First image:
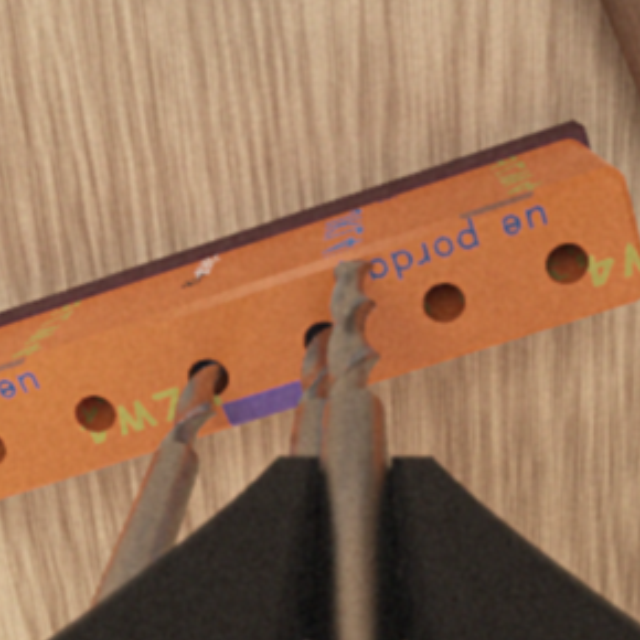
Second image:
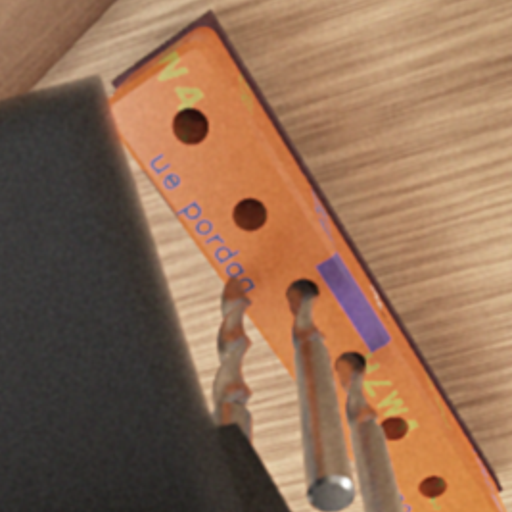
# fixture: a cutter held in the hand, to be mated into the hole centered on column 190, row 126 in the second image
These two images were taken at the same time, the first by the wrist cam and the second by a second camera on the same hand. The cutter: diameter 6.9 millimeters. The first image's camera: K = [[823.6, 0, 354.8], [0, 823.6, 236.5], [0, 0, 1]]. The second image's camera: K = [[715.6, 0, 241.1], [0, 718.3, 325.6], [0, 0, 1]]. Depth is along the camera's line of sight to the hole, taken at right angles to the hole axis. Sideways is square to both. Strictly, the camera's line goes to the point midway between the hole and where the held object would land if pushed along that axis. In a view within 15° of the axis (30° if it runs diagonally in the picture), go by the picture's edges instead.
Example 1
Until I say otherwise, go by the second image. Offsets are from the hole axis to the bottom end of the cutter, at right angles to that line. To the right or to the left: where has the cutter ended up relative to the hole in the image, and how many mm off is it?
To the right, 14.3 mm
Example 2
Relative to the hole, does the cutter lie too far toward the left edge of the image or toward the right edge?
It lies too far toward the right edge.
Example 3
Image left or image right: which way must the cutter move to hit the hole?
Image left
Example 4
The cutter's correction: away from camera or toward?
Toward the camera.
